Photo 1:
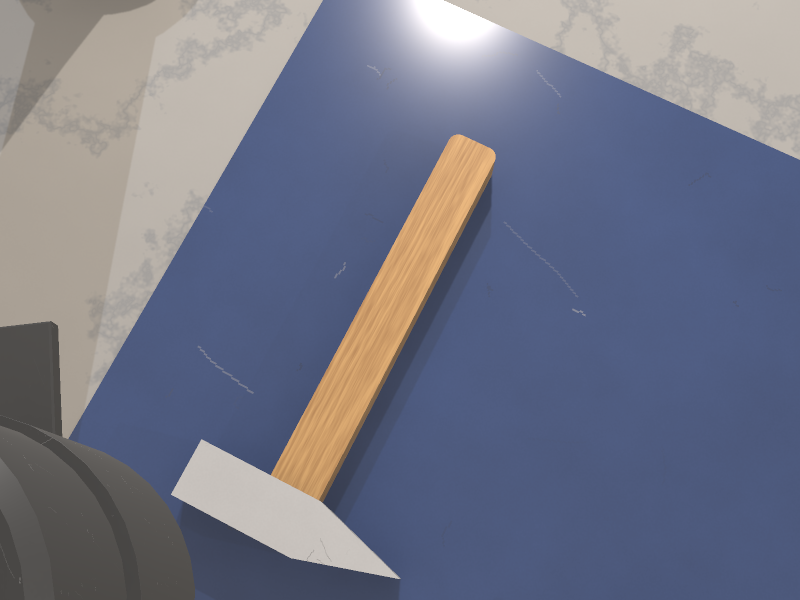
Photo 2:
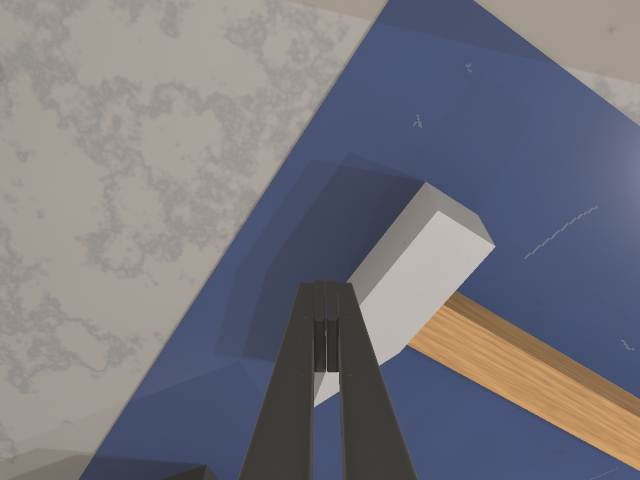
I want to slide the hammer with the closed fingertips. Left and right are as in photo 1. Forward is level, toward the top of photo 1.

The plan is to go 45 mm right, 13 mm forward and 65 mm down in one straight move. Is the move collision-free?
No
